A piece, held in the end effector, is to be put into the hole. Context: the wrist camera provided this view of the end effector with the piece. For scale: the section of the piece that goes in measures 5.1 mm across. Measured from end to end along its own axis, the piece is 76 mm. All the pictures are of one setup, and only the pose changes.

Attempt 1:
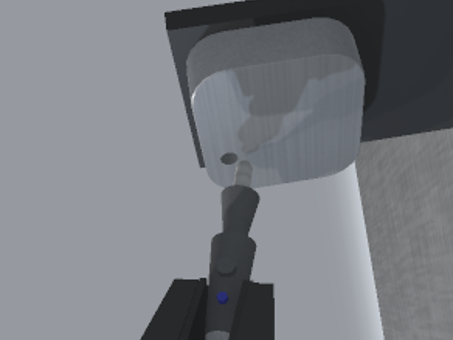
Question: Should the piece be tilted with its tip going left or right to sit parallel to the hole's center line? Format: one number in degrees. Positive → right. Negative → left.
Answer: -14
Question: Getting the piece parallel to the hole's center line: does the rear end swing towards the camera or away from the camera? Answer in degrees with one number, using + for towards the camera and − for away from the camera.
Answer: 1
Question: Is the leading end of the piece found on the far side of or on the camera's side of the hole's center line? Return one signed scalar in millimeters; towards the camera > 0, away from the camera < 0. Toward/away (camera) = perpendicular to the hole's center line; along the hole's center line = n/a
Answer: 0.6
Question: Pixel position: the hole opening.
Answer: (229, 158)

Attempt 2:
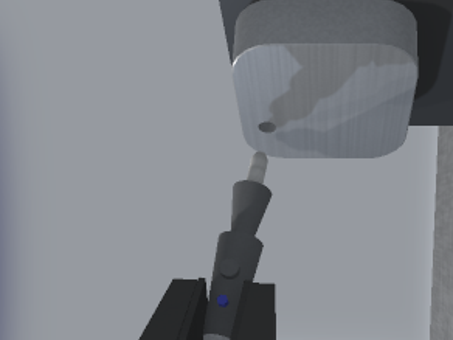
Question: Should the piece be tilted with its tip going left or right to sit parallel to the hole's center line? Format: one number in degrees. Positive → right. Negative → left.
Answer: -8
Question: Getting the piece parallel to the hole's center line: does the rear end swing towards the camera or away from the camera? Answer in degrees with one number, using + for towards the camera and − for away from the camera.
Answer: 1
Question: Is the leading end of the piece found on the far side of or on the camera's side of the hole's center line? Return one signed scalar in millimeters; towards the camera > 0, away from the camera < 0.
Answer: -3.4
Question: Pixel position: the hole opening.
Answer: (267, 127)

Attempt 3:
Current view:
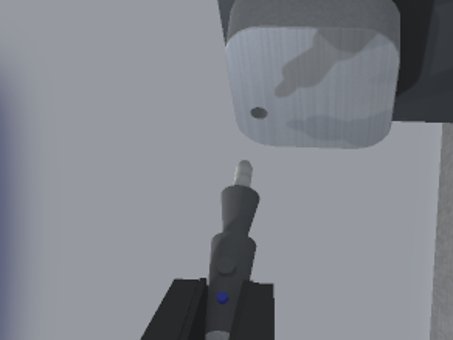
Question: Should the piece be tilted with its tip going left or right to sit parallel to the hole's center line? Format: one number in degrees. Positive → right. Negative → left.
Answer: -1
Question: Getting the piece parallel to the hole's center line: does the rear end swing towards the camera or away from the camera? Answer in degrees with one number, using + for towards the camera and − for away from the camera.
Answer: -3
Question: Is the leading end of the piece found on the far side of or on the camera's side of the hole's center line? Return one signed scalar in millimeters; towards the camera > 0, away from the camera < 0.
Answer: -2.5
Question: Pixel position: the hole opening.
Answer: (259, 113)

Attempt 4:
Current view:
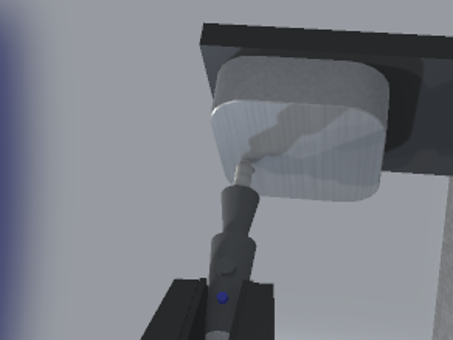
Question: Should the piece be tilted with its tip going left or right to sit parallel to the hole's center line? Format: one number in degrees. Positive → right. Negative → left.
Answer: 1
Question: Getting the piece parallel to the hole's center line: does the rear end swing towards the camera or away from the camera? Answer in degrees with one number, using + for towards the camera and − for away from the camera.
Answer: -8
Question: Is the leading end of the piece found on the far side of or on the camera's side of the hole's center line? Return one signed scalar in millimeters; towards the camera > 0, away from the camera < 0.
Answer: 4.3
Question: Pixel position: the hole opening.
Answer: (246, 169)

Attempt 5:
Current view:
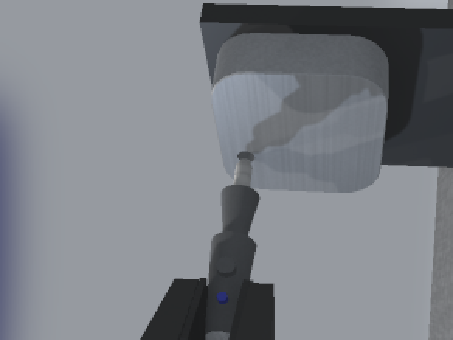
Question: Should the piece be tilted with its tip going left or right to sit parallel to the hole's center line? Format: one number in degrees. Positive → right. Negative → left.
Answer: 0
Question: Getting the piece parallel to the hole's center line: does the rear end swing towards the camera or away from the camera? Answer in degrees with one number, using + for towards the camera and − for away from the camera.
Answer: 0
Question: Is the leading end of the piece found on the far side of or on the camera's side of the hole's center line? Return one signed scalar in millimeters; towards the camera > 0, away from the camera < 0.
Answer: 1.2
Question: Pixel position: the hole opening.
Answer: (246, 157)

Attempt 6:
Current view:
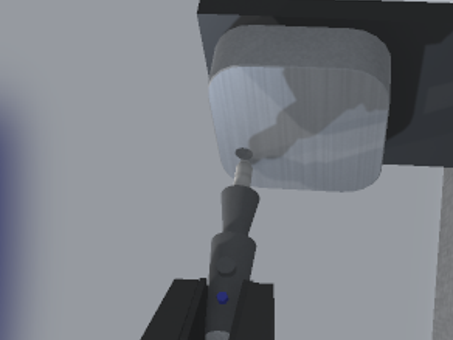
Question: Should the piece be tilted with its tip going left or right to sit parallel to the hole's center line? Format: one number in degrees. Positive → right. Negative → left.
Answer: 1
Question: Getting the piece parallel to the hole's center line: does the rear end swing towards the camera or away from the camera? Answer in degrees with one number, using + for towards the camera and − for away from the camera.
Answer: 0
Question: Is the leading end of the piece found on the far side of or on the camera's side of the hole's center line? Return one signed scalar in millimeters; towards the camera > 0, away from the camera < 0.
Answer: -4.0
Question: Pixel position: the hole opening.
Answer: (244, 153)
